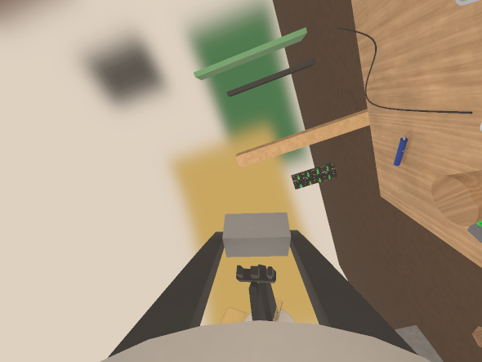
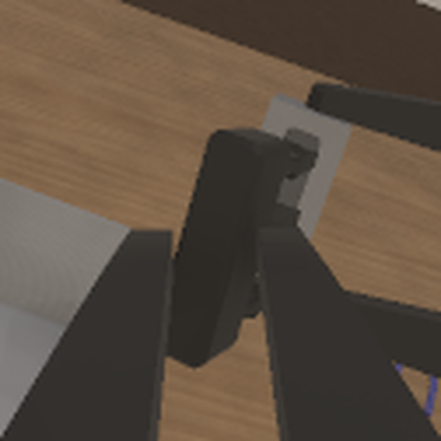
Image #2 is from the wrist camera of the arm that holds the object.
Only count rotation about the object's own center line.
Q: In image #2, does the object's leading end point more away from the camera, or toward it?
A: Away
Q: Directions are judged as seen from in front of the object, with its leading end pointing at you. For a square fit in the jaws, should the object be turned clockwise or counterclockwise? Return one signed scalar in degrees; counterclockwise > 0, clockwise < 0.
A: -19
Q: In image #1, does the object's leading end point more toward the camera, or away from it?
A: Toward
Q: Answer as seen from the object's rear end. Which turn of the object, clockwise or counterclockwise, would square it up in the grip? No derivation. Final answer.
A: Counterclockwise
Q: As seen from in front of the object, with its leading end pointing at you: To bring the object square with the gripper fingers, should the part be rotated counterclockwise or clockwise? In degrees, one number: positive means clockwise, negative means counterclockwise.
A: 19
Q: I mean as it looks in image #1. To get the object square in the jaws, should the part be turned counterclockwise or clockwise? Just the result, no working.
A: Clockwise
